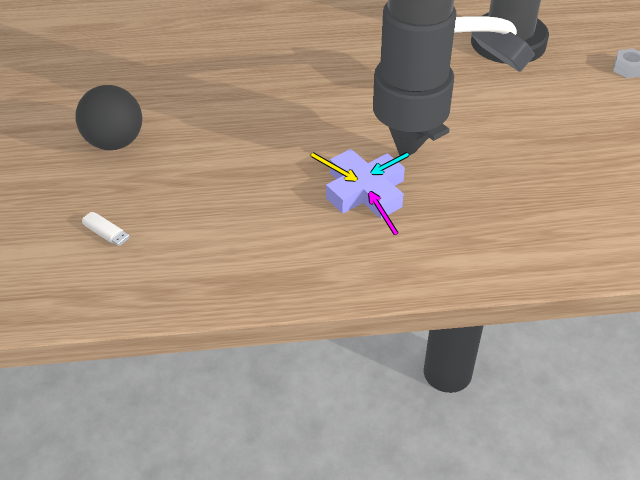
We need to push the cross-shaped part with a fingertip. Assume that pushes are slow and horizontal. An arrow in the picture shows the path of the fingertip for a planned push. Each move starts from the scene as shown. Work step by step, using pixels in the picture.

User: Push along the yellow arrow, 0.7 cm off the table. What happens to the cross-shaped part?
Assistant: Center of mass: (365, 182)
Path: (312, 154) to (355, 178)
The line of the push goes through the center of mass.
That leaves almost no lever to turn it.
Answer: It slides along with almost no turn.

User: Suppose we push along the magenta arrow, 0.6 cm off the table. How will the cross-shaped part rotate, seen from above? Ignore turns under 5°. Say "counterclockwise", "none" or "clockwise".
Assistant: Center of mass: (365, 182)
Path: (395, 233) to (370, 193)
The line of the push goes through the center of mass.
That leaves almost no lever to turn it.
Answer: none
